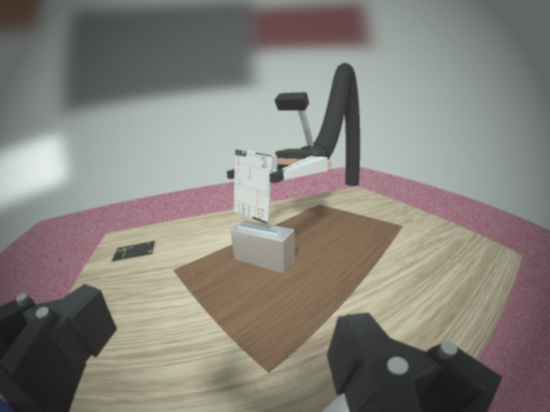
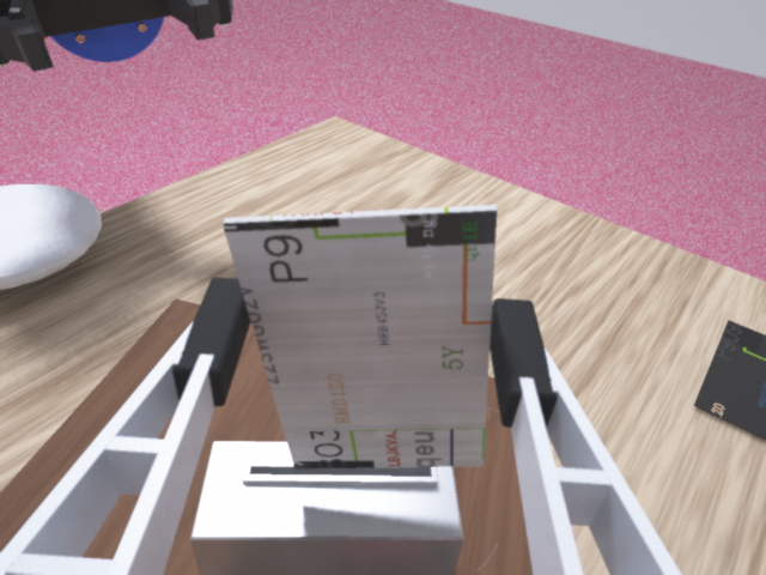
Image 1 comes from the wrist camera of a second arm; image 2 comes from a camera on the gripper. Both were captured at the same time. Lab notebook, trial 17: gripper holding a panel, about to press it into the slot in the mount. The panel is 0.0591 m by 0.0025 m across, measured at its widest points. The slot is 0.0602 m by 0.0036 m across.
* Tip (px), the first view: (250, 217)
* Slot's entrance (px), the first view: (257, 228)
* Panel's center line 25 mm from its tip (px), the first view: (251, 201)
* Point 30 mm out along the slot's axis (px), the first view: (255, 207)
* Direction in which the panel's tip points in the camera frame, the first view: [-0.08, 0.91, 0.40]
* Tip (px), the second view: (387, 464)
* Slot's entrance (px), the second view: (341, 471)
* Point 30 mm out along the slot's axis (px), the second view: (343, 412)
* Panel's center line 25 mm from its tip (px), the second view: (381, 413)
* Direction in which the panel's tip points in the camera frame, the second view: [0.08, 0.77, 0.63]
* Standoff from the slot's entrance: 11.6 mm
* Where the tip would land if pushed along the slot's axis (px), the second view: (385, 485)
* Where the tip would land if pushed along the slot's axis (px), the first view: (251, 225)

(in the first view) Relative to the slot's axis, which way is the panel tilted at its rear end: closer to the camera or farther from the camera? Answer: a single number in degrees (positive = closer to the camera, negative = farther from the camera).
4

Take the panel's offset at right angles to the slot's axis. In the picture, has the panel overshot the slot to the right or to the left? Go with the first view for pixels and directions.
It has overshot to the left.

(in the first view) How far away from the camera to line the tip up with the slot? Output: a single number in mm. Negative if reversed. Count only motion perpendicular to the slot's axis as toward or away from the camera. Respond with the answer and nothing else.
-12.6

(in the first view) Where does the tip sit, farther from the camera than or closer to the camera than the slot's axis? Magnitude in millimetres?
12.6 mm farther

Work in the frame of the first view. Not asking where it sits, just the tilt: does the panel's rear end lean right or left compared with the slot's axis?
Right

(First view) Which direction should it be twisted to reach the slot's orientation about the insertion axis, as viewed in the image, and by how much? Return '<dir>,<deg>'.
counterclockwise,4

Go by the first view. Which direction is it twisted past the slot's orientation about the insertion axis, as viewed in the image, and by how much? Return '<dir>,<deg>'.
clockwise,4

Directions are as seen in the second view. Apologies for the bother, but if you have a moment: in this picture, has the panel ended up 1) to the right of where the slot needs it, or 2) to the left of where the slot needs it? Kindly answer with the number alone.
1

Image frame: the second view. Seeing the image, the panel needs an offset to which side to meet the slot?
The left
